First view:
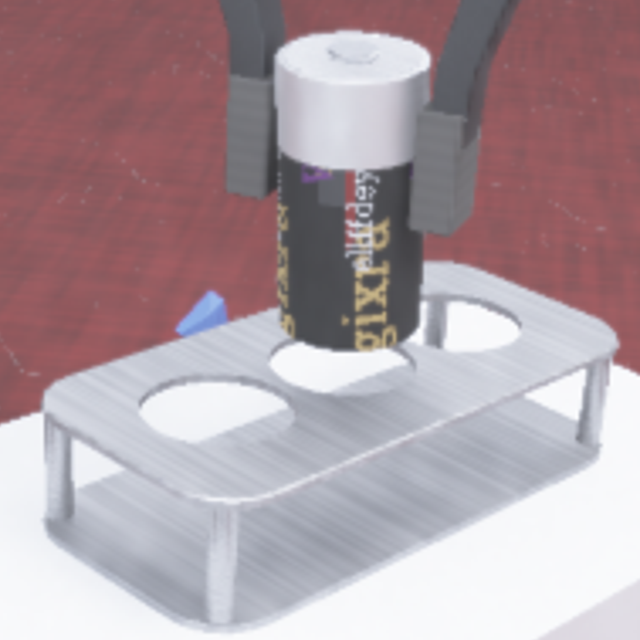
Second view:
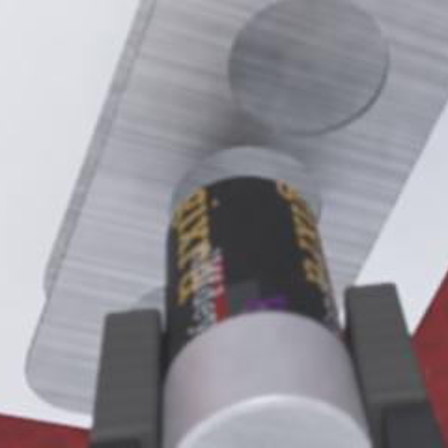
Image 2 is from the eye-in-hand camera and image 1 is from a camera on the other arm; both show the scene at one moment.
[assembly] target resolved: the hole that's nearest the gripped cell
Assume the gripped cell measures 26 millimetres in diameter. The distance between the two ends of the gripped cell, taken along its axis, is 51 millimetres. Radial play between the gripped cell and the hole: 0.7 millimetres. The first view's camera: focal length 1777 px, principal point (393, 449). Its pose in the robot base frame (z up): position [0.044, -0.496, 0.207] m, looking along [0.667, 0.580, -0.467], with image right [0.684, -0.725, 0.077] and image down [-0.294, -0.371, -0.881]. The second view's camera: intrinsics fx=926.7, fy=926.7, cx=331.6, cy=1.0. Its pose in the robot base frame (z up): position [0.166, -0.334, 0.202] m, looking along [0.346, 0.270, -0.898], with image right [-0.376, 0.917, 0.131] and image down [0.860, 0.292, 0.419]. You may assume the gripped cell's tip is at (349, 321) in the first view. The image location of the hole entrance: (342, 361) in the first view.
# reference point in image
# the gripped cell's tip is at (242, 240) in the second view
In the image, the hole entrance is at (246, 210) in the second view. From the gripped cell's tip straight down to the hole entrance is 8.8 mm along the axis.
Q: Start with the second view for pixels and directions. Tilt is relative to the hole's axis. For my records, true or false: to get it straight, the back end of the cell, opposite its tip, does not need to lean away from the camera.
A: False
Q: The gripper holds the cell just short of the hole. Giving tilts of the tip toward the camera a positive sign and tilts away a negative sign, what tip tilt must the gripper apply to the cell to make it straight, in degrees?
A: +4°
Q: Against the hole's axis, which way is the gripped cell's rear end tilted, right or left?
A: right
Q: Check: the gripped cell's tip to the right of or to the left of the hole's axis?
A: left
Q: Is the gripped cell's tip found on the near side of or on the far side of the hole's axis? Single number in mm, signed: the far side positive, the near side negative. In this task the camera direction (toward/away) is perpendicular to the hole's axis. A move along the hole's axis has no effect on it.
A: -0.7
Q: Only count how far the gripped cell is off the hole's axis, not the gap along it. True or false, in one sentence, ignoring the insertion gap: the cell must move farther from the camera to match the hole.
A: True, it must move farther from the camera.
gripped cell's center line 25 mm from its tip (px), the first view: (351, 193)
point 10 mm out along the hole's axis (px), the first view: (346, 312)
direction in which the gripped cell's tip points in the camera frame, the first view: [-0.03, 0.86, 0.52]
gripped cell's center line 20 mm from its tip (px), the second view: (251, 318)
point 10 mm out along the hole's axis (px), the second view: (249, 247)
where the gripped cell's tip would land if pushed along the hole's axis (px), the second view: (240, 208)
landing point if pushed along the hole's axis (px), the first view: (346, 364)
